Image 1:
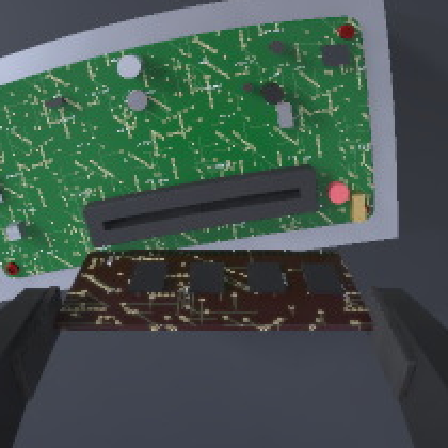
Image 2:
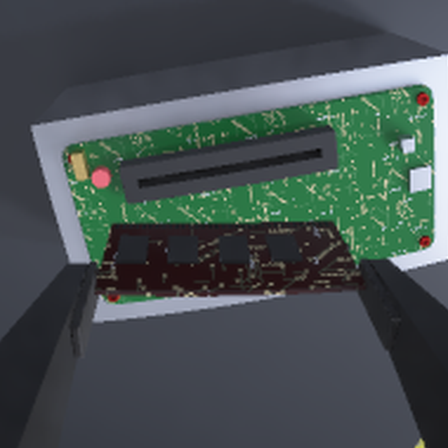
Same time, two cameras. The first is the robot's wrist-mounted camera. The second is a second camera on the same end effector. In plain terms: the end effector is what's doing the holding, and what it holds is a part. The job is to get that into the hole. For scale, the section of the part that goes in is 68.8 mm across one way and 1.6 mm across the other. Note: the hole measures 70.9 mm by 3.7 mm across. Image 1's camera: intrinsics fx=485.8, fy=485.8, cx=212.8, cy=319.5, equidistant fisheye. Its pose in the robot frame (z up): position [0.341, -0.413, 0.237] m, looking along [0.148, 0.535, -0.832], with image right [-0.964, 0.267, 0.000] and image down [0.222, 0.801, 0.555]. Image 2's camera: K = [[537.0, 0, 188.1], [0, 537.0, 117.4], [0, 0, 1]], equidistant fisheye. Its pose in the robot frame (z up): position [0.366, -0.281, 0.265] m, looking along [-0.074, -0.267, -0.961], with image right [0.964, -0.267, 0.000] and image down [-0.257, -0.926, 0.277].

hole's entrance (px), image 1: [199, 208]
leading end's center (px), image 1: [213, 251]
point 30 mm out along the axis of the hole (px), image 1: [197, 244]
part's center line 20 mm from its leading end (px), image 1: [213, 287]
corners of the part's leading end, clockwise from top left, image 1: [94, 250], [332, 250], [332, 255], [94, 255]
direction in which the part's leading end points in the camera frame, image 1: [0.00, -0.55, 0.84]
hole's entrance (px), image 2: [230, 168]
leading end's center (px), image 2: [224, 224]
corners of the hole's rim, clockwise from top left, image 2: [137, 179], [321, 148], [322, 157], [139, 188]
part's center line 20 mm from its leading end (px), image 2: [228, 258]
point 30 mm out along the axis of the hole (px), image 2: [237, 202]
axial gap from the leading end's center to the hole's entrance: 40.5 mm
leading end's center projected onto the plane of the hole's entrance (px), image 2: [217, 175]
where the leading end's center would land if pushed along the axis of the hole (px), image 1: [213, 201]
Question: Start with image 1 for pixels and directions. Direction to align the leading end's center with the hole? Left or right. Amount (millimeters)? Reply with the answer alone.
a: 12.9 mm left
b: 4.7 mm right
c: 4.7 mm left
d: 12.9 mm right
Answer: c
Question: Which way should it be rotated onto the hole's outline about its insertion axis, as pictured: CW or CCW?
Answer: CCW
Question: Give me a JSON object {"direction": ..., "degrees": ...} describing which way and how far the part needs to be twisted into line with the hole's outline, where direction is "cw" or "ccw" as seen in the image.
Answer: {"direction": "ccw", "degrees": 10}
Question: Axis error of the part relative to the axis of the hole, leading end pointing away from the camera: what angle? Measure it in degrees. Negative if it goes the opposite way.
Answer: +1
